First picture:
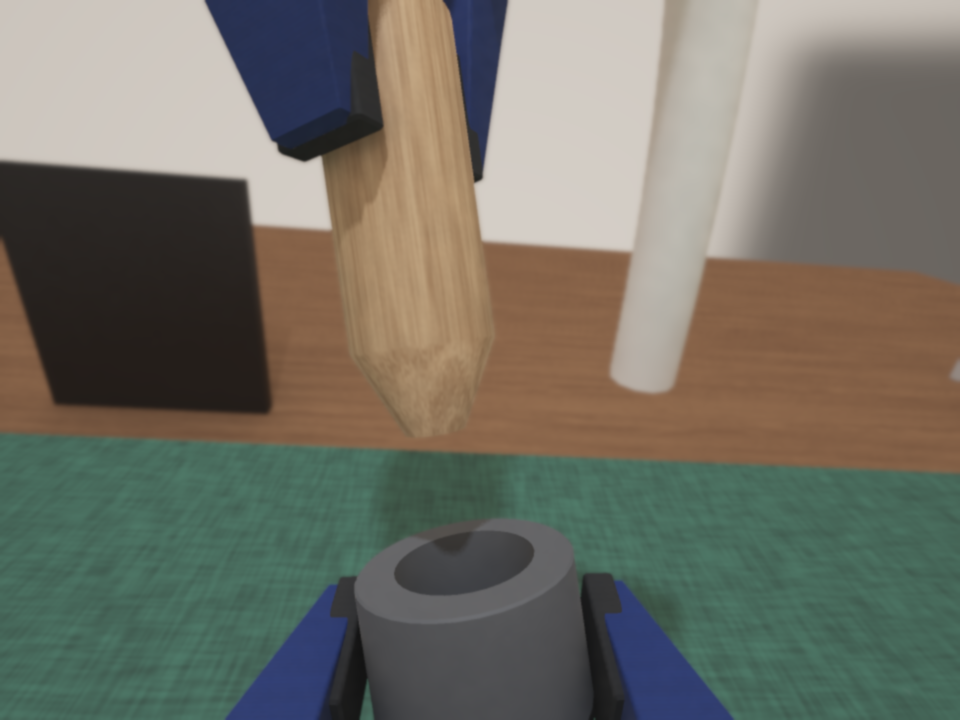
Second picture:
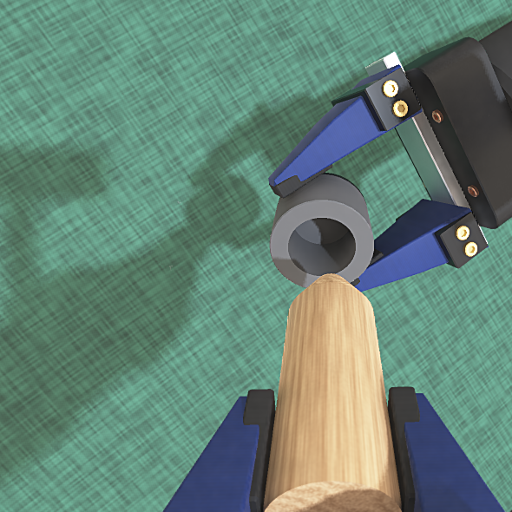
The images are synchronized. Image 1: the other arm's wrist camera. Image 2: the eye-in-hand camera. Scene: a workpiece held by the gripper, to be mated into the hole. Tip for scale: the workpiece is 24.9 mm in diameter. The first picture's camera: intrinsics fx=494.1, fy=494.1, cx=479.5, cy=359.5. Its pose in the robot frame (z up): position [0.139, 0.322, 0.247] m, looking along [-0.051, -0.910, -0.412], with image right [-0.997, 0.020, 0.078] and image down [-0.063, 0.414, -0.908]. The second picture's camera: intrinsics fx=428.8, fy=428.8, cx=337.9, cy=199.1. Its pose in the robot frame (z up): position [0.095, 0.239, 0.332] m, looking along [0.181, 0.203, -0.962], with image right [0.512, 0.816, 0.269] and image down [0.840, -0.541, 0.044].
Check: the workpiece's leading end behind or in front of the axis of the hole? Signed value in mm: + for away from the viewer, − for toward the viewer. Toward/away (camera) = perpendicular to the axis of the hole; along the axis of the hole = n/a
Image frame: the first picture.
-2
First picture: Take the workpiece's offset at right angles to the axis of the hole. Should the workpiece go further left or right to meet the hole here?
right
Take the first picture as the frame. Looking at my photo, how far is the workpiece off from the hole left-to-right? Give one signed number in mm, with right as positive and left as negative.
-2 mm
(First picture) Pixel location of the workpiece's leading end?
[435, 431]
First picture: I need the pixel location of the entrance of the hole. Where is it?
[464, 558]
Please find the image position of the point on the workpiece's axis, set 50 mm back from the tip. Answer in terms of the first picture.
[394, 142]
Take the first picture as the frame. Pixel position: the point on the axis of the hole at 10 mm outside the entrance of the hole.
[456, 504]
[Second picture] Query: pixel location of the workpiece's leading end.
[330, 287]
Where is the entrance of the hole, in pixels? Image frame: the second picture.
[322, 247]
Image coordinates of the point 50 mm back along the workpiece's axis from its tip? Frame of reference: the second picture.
[331, 428]
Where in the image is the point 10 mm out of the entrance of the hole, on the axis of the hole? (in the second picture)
[322, 262]
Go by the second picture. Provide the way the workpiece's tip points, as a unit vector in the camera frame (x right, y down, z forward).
[-0.02, -0.42, 0.91]
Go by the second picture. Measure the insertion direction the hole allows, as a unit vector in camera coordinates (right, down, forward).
[-0.03, -0.42, 0.91]
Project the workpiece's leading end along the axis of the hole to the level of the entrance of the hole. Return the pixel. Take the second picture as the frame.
[329, 248]
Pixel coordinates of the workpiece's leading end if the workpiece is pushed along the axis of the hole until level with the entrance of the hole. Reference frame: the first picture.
[455, 565]
